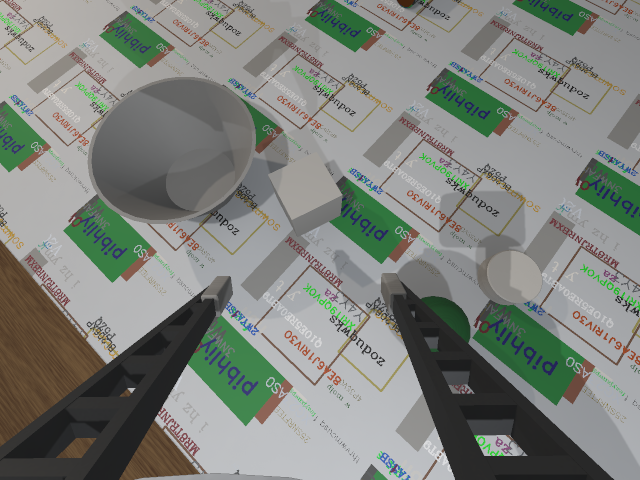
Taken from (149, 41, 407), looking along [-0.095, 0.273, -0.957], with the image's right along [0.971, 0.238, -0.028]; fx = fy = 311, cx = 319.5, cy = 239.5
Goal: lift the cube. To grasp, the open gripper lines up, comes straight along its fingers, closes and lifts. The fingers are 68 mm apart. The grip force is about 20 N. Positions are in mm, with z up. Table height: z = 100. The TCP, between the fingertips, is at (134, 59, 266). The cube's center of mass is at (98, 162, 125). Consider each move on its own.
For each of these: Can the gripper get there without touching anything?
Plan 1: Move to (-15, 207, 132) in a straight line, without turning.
No
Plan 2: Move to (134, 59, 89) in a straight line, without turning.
No
